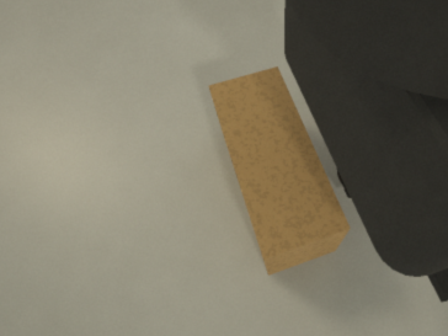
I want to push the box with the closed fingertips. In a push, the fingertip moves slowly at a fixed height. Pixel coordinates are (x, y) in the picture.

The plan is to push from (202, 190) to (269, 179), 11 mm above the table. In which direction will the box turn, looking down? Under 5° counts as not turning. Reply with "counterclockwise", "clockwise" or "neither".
neither
